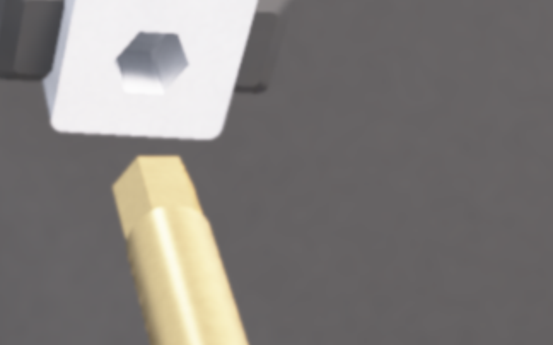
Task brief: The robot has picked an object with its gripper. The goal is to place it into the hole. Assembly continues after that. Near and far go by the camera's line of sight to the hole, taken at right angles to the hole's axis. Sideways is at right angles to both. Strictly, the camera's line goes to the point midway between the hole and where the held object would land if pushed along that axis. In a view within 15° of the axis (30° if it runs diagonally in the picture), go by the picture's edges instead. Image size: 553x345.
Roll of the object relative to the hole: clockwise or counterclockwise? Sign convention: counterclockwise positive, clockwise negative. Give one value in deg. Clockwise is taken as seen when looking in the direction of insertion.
3
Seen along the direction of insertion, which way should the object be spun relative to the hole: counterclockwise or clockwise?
It should be spun clockwise.
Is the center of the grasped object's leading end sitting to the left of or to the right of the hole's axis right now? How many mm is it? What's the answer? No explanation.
Left, 3.6 mm
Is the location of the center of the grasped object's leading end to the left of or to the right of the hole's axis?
Left
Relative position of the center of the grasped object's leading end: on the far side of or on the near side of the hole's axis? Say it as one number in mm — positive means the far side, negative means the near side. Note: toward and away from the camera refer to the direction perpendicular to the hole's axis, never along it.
-1.7
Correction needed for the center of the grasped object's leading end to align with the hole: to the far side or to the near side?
Far side
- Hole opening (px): [151, 62]
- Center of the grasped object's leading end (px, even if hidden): [152, 184]
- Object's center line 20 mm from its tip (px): [186, 302]
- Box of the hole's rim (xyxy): [114, 31, 188, 93]
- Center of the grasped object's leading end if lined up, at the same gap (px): [190, 185]
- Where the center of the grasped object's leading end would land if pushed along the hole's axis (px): [116, 61]
